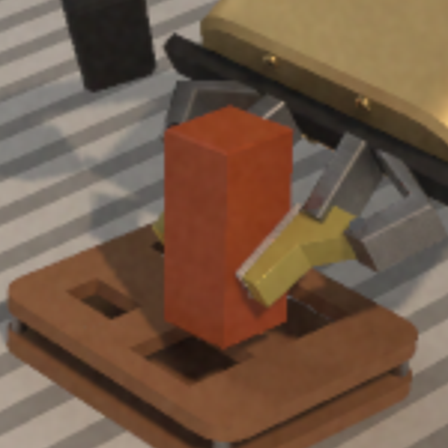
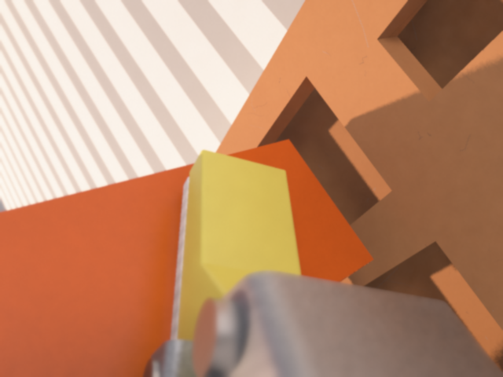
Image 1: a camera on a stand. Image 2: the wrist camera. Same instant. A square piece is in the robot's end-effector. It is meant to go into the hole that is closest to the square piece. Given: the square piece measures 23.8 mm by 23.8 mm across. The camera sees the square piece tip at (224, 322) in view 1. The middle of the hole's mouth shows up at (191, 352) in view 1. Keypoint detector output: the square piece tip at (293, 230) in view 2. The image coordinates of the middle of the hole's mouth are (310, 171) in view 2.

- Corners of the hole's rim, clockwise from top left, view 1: (128, 348), (194, 319), (255, 356), (189, 386)
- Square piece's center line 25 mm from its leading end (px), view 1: (226, 240)
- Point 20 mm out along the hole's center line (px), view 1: (196, 290)
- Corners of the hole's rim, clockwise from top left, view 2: (306, 76), (391, 190), (313, 255), (249, 157)
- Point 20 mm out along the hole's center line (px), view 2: (226, 202)
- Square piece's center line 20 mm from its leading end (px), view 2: (206, 269)
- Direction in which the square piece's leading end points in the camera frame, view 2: [0.72, -0.23, 0.66]
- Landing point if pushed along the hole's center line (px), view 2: (324, 216)
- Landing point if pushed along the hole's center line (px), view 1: (222, 348)

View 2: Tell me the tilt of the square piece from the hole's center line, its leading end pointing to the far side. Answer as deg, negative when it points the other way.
5

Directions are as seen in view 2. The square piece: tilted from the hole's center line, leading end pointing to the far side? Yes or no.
Yes

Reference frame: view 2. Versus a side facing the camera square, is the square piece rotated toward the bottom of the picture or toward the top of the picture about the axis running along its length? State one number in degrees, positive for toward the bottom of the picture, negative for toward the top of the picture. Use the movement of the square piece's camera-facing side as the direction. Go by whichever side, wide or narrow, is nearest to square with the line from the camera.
-13
